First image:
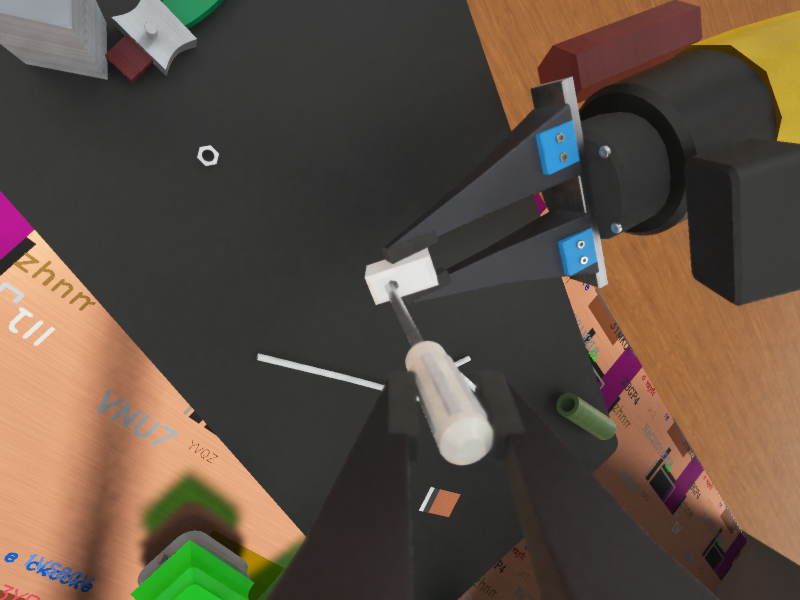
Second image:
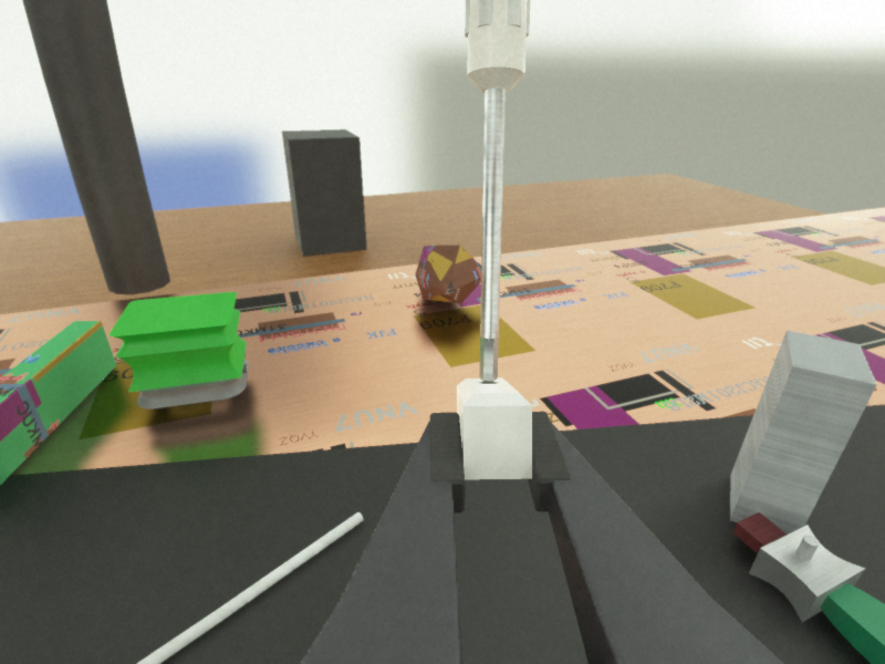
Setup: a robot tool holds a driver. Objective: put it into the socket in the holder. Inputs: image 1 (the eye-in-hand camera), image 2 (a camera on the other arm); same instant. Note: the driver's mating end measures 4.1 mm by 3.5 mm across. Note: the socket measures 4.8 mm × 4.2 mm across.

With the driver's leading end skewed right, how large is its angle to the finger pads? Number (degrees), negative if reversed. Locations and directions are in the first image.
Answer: -10
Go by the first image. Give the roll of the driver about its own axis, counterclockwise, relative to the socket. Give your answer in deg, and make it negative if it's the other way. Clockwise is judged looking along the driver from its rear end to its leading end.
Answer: -8
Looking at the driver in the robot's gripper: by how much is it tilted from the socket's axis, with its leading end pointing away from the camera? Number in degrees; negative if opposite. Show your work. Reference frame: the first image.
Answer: Leading end at (389, 286)
50 mm back along its center line: (415, 339)
If it were straight, that would be at (386, 351)
The difference has a component of 10.9 px closer to the camera
At about 2.9 px/mm, that's 10.9 / 2.9 = 3.8 mm
Its rear end leans asin(3.8 / 50) = 4° that way, so its leading end points farther from the camera
Answer: 4
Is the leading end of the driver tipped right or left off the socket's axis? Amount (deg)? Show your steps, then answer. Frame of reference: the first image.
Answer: Leading end at (389, 286)
50 mm back along its center line: (415, 339)
If it were straight, that would be at (386, 351)
The difference has a component of 28.5 px right
At about 3.34 px/mm, that's 28.5 / 3.34 = 8.5 mm
Its rear end leans asin(8.5 / 50) = 10° that way, so its leading end points left
Answer: 10° left
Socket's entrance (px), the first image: (392, 285)
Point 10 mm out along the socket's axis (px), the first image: (392, 295)
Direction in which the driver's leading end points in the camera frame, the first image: [-0.18, -0.34, 0.92]
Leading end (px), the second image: (488, 379)
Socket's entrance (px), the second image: (488, 382)
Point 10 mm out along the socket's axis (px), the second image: (487, 337)
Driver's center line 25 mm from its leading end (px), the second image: (491, 268)
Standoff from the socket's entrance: 0.5 mm
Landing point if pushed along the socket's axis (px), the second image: (488, 381)
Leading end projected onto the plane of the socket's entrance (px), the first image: (389, 286)
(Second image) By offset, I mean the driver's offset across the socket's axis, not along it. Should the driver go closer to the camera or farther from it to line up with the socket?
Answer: Closer
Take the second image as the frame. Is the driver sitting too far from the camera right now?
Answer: Yes
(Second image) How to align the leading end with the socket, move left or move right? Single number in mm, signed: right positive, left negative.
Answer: 0.0
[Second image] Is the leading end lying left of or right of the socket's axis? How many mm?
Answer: 0.0 mm
